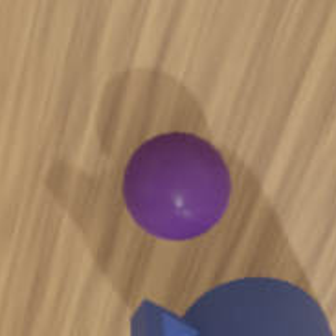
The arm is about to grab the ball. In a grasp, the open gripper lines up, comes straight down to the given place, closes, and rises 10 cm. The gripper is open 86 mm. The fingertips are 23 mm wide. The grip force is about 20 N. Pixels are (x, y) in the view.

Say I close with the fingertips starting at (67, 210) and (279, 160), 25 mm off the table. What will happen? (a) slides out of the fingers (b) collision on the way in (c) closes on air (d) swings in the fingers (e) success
e
